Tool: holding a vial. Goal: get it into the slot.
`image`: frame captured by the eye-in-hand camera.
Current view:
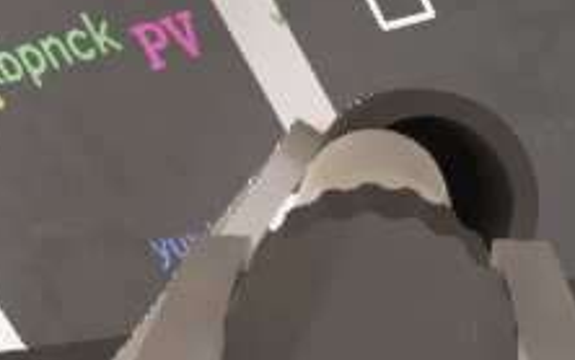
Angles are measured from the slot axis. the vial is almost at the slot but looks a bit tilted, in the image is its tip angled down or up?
its tip is angled up.
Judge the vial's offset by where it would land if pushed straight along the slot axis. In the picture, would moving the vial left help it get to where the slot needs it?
No
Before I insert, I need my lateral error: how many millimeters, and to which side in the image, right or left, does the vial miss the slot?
5.7 mm, left
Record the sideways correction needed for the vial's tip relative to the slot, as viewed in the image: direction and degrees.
Left, 4°
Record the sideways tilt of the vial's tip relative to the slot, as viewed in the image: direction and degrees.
Right, 4°
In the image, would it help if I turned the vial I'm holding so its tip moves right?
No
